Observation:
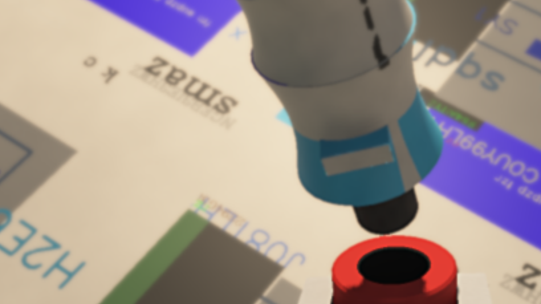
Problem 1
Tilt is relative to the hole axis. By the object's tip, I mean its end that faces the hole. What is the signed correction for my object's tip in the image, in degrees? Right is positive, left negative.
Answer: -10.7°
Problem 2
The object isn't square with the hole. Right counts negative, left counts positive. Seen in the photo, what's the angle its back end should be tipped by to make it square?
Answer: -10.7°
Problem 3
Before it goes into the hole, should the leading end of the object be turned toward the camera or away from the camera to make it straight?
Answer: toward
